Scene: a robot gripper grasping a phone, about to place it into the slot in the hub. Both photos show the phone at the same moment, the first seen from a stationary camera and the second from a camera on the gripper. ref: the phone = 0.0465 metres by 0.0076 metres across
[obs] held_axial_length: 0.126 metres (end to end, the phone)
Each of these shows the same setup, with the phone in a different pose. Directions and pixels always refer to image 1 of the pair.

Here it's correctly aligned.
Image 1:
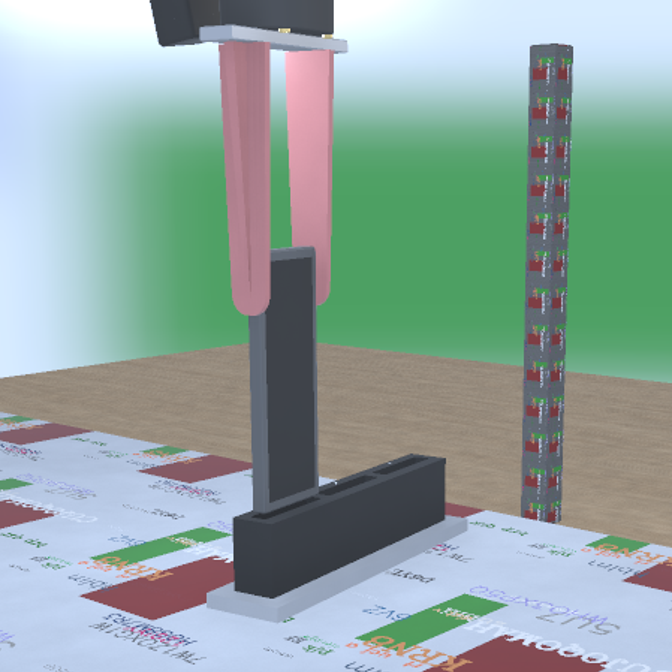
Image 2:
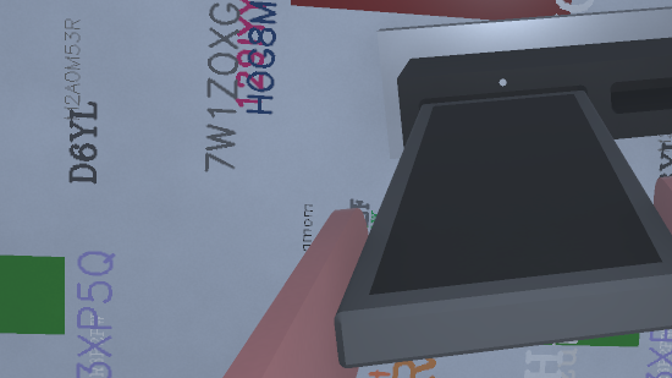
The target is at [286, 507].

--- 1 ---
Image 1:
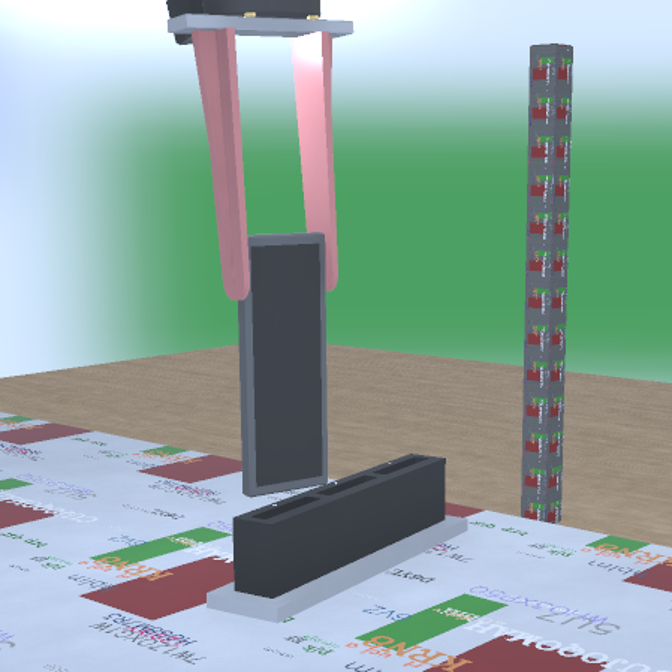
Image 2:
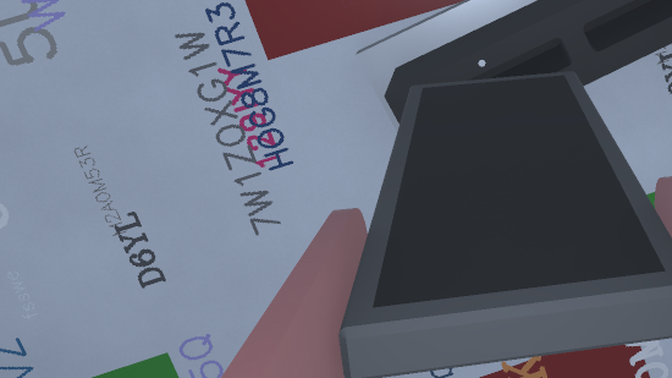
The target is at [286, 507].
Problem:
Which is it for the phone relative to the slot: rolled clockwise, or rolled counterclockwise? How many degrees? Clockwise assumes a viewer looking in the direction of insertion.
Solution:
Clockwise, 21.3 deg

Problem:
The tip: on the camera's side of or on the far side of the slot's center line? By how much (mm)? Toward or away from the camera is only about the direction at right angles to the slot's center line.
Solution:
Far side, 0.8 mm

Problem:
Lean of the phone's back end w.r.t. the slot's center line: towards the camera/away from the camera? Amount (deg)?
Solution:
0.0 deg
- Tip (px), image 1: [286, 489]
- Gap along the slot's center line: 8.9 mm

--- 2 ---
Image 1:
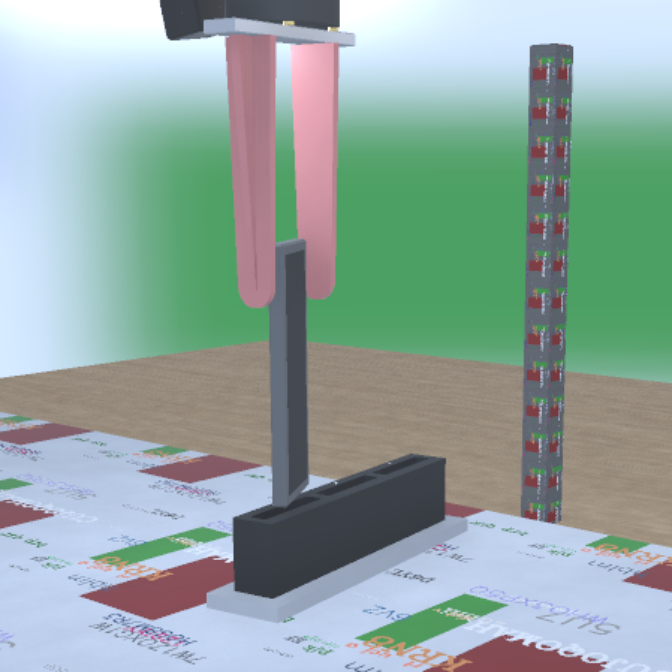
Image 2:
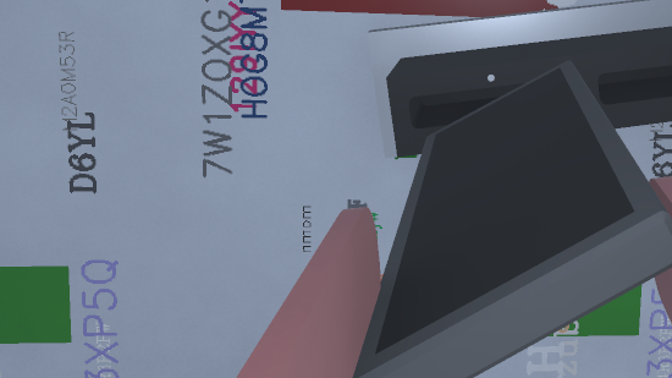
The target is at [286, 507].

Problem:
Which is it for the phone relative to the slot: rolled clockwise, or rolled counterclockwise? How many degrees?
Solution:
Counterclockwise, 21.8 deg

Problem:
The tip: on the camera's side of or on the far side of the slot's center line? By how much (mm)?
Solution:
Far side, 1.7 mm

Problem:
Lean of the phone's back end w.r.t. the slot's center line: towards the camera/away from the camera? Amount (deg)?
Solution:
Towards, 0.1 deg
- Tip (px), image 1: [291, 496]
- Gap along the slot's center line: 5.2 mm

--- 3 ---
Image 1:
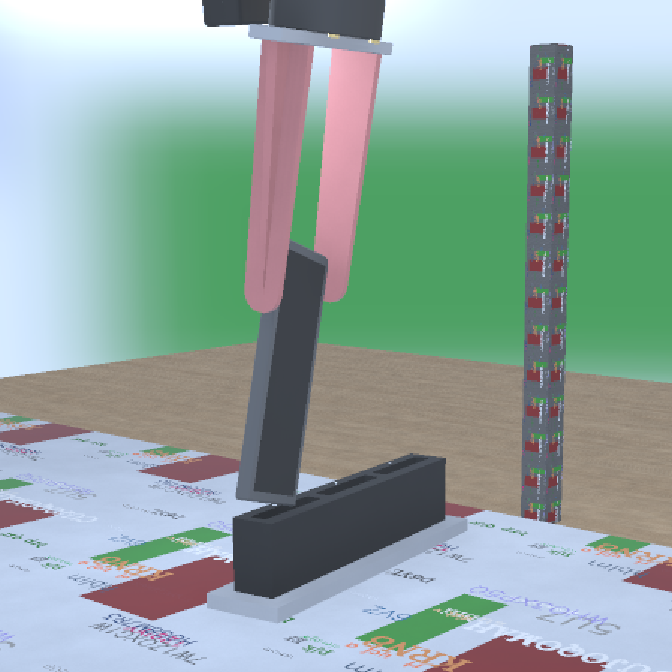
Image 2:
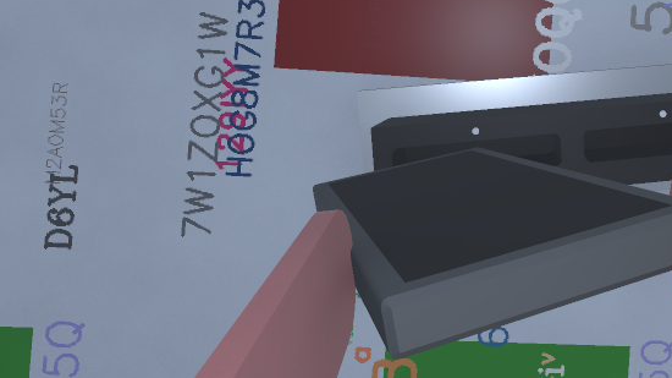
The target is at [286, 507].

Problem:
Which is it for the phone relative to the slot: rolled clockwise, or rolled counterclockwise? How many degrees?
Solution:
Counterclockwise, 5.8 deg

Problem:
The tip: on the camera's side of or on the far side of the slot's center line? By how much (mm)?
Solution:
Camera's side, 18.6 mm

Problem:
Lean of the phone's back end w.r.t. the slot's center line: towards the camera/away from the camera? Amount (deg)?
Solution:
Away, 14.1 deg
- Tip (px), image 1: [266, 503]
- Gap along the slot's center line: 7.2 mm

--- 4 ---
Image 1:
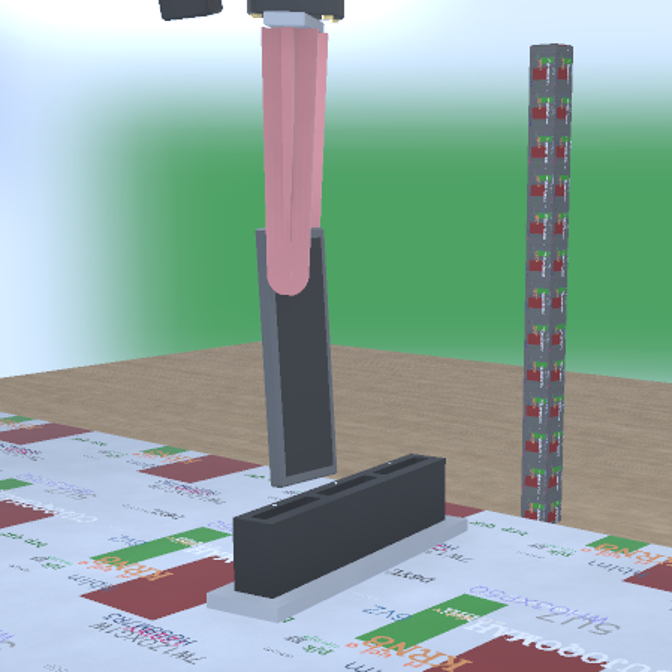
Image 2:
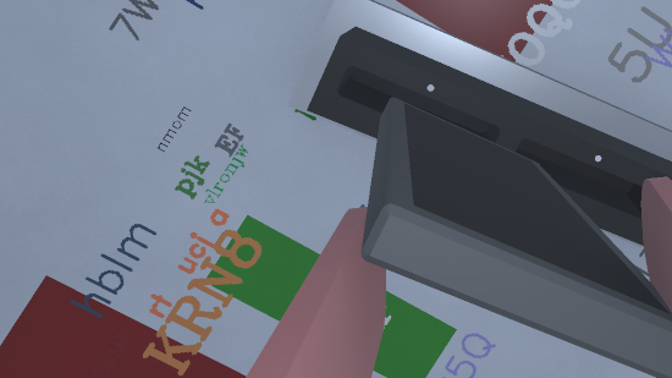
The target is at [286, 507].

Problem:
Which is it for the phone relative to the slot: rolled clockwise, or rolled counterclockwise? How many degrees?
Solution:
Clockwise, 2.3 deg

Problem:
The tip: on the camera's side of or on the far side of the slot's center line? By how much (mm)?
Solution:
Far side, 10.1 mm

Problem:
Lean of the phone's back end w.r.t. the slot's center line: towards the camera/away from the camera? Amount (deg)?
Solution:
Away, 4.7 deg
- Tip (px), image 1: [304, 480]
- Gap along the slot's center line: 11.2 mm
